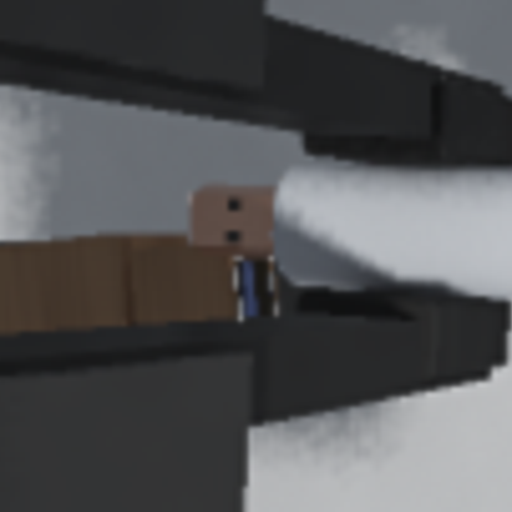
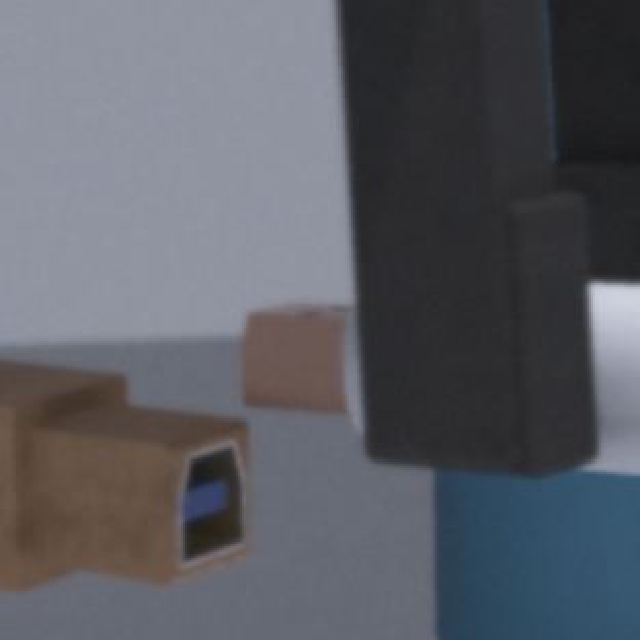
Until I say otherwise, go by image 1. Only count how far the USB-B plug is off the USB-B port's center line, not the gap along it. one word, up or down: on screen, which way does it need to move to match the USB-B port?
down

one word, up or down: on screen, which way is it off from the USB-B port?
up

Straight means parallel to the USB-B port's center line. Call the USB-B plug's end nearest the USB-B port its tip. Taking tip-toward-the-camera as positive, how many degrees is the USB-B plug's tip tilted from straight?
-4.0 degrees

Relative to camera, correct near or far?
Far

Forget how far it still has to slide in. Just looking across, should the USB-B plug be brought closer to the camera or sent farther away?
farther away

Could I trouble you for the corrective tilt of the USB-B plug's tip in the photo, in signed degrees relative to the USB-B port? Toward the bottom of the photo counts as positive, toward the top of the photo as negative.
+7.8°
